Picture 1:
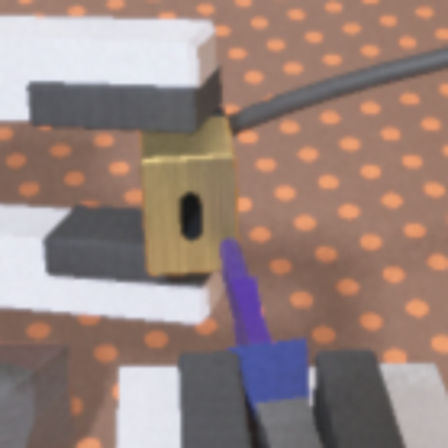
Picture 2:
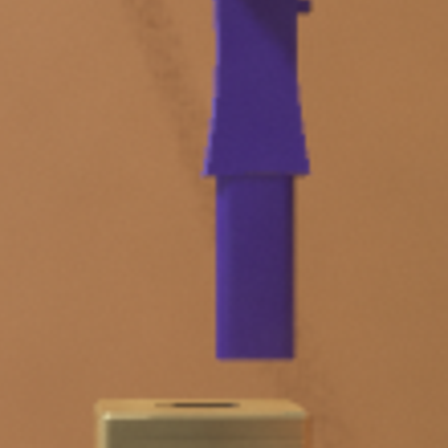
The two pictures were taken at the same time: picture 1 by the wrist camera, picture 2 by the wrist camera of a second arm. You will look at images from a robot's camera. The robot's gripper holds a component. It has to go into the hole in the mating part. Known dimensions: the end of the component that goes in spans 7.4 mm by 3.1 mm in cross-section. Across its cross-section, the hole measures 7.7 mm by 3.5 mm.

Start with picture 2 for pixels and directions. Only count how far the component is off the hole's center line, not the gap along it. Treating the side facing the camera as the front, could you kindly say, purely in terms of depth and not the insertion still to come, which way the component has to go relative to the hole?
Toward the front

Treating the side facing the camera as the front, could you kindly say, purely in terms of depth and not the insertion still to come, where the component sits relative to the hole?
Behind it

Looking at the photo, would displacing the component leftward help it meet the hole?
Yes

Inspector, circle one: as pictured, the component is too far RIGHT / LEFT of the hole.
Right

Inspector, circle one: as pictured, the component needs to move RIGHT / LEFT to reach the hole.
Left

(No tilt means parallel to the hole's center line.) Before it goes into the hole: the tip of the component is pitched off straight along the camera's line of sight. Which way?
Toward the lens
